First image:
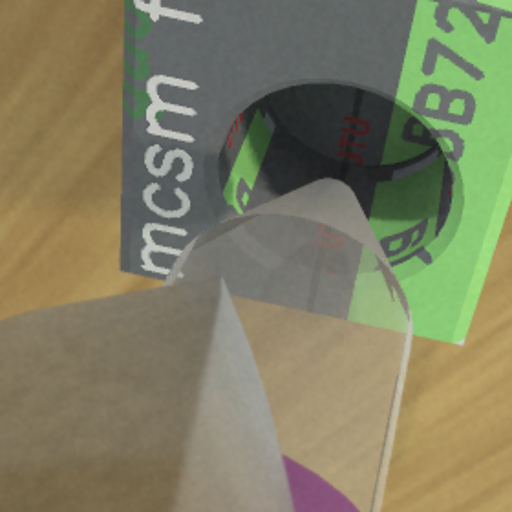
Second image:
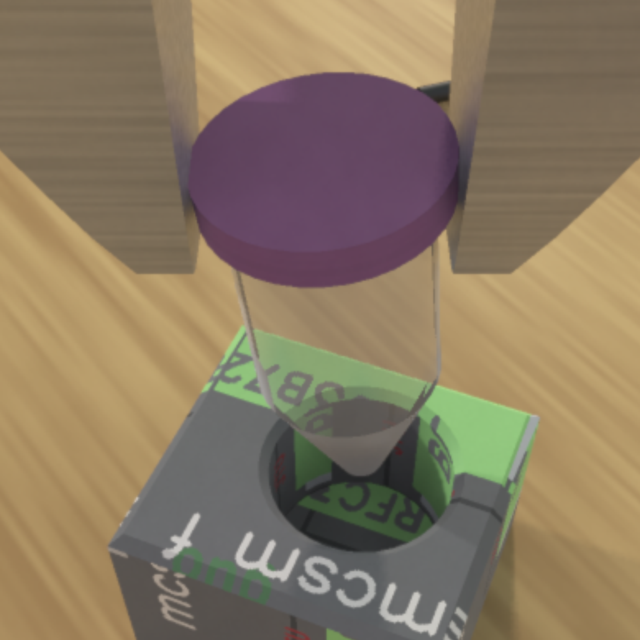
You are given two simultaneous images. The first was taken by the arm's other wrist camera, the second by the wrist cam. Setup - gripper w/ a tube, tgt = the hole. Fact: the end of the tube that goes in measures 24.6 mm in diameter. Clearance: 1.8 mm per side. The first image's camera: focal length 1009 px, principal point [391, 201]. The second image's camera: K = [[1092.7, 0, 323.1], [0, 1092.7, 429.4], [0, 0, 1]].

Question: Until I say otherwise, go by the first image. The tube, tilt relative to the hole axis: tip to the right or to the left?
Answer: right
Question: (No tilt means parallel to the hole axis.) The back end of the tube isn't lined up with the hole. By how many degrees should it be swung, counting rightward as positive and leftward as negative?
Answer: +2°
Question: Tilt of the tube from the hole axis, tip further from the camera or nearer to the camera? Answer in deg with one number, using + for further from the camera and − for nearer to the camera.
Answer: +5
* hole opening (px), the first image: [332, 192]
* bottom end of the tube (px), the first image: [330, 201]
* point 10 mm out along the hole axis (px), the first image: [317, 247]
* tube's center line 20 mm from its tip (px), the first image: [292, 306]
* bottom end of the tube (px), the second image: [361, 459]
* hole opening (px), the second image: [361, 466]
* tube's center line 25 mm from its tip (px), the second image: [346, 348]
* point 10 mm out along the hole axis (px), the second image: [363, 426]
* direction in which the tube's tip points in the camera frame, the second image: [0.10, 0.60, 0.80]
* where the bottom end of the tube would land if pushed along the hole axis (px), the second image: [361, 465]
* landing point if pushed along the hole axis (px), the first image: [333, 191]
